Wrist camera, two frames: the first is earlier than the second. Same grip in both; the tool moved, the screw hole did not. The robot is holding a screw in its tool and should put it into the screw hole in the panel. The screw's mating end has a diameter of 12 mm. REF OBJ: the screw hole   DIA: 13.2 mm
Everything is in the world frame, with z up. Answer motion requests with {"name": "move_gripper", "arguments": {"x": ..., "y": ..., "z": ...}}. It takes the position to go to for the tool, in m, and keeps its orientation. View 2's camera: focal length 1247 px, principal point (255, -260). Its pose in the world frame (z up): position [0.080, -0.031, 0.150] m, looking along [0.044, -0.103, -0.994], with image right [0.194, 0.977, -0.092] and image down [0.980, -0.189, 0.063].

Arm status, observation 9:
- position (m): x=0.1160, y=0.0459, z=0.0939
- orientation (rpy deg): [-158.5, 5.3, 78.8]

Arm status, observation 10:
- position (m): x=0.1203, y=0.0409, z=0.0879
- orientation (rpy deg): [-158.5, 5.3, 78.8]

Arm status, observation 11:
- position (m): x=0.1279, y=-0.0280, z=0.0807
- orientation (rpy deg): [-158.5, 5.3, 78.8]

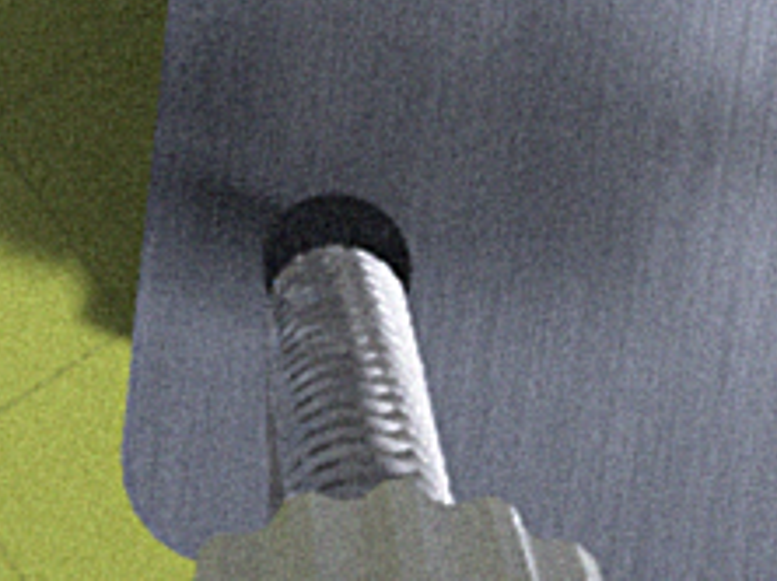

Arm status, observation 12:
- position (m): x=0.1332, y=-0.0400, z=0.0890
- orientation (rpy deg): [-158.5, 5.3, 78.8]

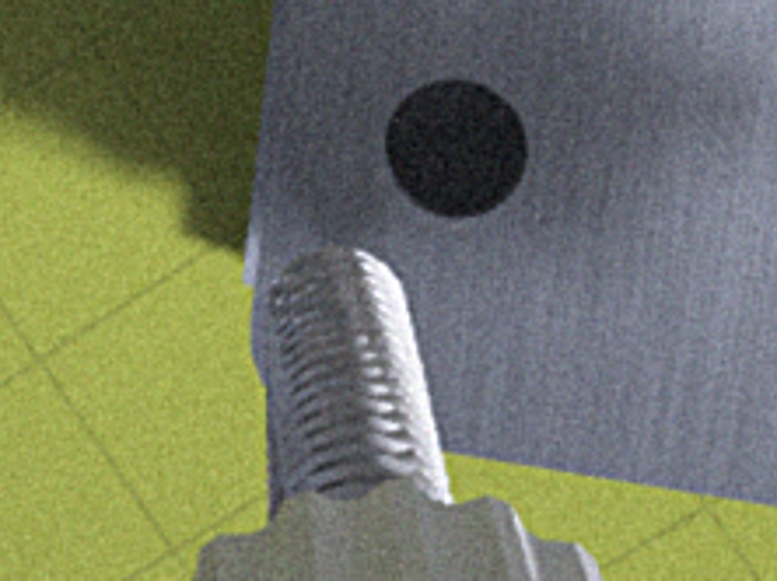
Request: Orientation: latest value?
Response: [-158.5, 5.3, 78.8]

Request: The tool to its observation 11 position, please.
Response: {"name": "move_gripper", "arguments": {"x": 0.1279, "y": -0.0280, "z": 0.0807}}
